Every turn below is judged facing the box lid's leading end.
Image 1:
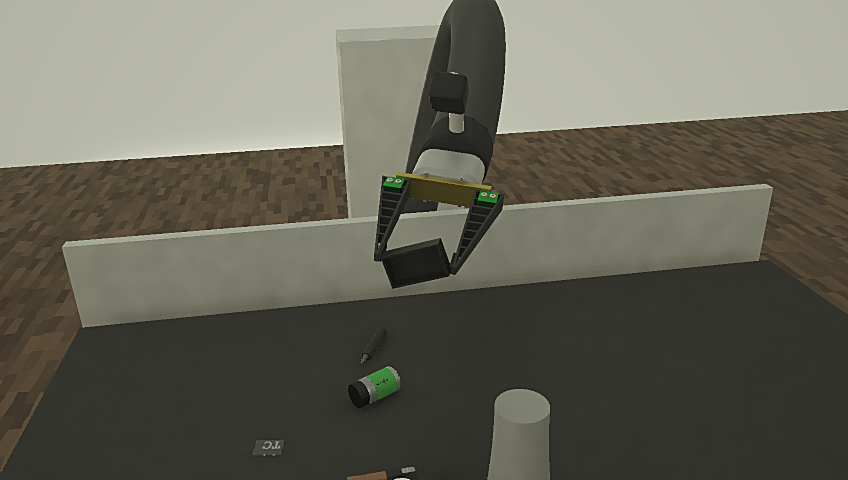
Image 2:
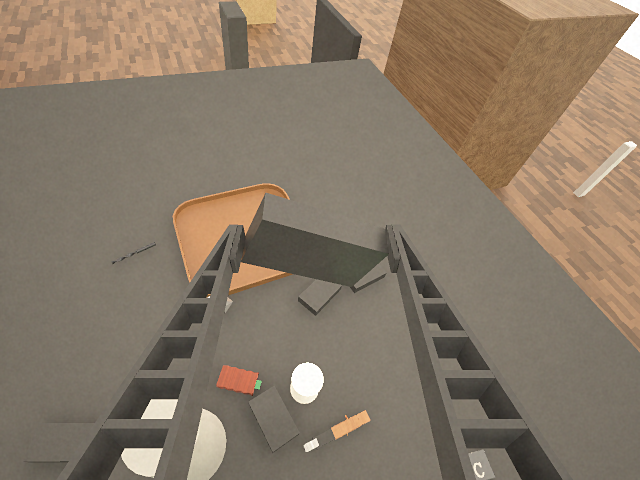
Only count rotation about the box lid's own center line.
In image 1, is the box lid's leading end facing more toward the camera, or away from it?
Toward

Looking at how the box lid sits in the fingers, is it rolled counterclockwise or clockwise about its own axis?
Counterclockwise

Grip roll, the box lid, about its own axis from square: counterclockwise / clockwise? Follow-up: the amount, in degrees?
Counterclockwise, 24°
